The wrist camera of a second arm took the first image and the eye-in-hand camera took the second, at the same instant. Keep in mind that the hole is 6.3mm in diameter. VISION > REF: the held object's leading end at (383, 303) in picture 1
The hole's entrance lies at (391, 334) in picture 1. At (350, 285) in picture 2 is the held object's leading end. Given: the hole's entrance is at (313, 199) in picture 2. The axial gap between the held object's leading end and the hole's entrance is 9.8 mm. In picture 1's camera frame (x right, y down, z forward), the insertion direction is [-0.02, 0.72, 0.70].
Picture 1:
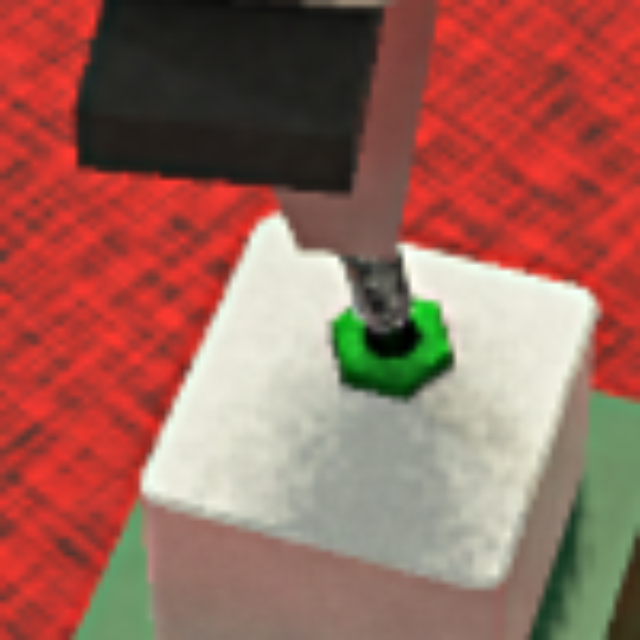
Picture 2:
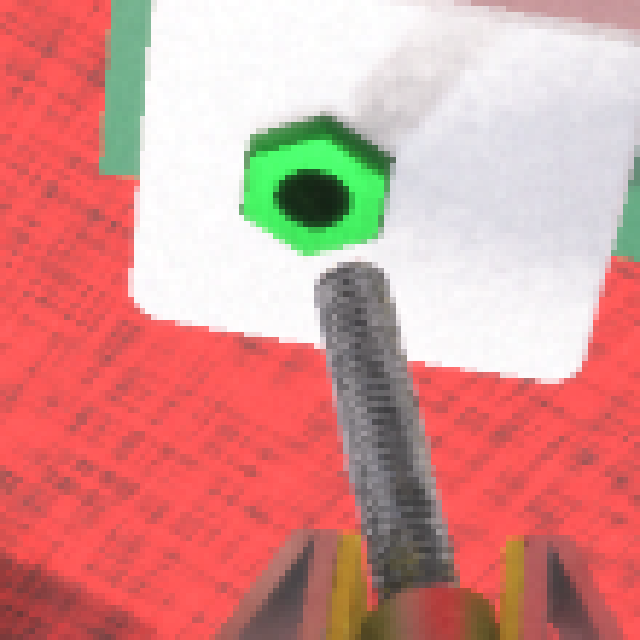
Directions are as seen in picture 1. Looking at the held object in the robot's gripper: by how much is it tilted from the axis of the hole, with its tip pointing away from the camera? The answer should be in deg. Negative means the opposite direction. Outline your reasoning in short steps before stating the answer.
If it were straight, the held object would be seen about 39° from end-on
It's seen about 26° from end-on
Its tail end leans 39 - 26 = 13° closer to the camera, so its tip points farther from the camera
Answer: +13
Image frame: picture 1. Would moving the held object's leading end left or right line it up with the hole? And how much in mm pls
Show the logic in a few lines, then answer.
Tip at (383, 303), hole at (391, 334)
Gap along the axis ≈ 9.8 mm
Pushed straight in, it lands at (383, 365)
Its miss has a component of 7.7 px left
Scale that way ≈ 9.89 px/mm
Offset = 7.7 / 9.89 = 0.8 mm
Answer: 0.8 mm right
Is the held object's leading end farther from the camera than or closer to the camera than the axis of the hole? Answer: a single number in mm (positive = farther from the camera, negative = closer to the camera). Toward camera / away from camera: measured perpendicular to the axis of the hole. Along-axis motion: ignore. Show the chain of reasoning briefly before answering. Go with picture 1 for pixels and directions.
Picture 1: tip at (383, 303), hole at (391, 334)
Picture 2: tip at (350, 285), hole at (313, 199)
Let g be the gap along the axis, d the offset away from picture 1's camera, and s the offset to the right in picture 1
s ≈ -0.8 mm
In picture 1 it looks 3.0 mm out along the axis: 0.62 g + 0.78 d = 3.0
In picture 2 it looks 4.0 mm across the axis (right is positive): -0.94 d - 0.33 s = 4.0
Solving: g = 9.8 mm, d = -4.0 mm
Answer: -4.0
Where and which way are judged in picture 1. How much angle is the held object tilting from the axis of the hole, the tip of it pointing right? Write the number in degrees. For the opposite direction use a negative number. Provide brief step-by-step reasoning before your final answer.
Tip at (383, 303)
10 mm back along its center line: (371, 259)
If it were straight, that would be at (383, 237)
The difference has a component of 12.2 px left
At about 10.42 px/mm, that's 12.2 / 10.42 = 1.2 mm
Its tail end leans asin(1.2 / 10) = 7° that way, so its tip points right
Answer: +7
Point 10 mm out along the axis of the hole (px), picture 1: (391, 271)
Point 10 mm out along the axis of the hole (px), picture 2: (297, 282)
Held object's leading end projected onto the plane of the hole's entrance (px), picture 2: (363, 203)
